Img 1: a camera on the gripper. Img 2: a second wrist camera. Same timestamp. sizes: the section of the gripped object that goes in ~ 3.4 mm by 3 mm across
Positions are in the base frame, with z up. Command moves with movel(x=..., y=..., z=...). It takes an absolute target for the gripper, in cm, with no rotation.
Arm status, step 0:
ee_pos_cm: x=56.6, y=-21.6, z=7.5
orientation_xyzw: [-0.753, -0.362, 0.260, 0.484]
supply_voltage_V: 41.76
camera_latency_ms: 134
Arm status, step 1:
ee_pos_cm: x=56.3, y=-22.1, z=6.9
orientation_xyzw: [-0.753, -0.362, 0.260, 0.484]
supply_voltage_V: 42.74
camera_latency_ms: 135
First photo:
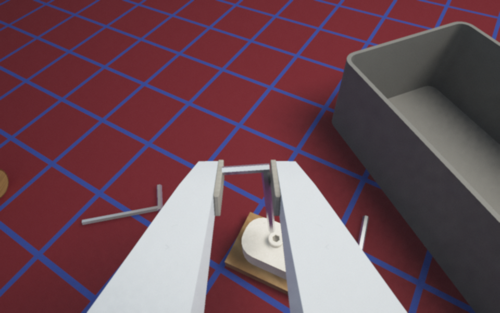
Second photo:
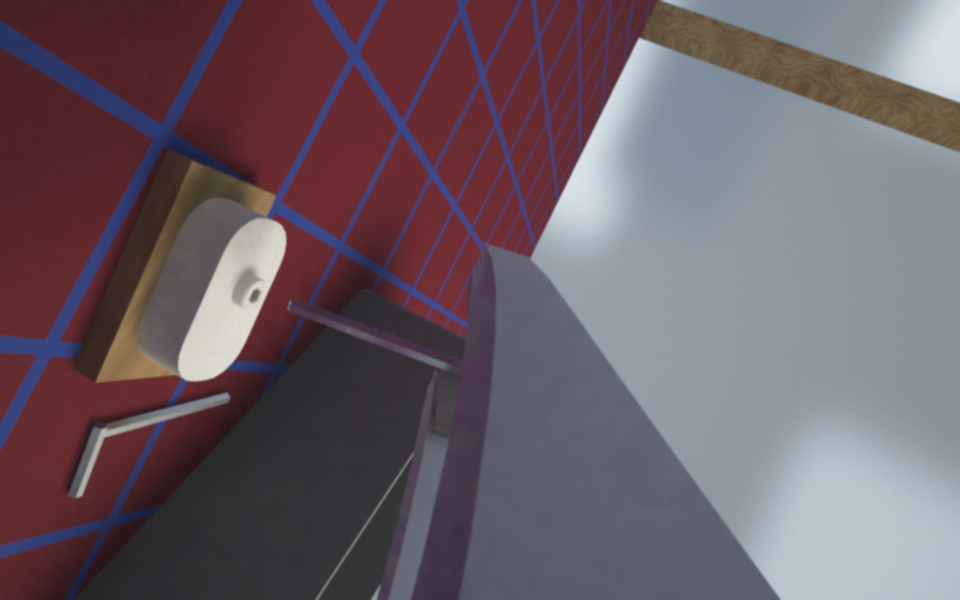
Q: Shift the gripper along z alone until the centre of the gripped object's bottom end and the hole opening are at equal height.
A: movel(x=56.3, y=-22.1, z=6.0)
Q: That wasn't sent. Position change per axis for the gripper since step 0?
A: x=-0.3, y=-0.5, z=-0.6
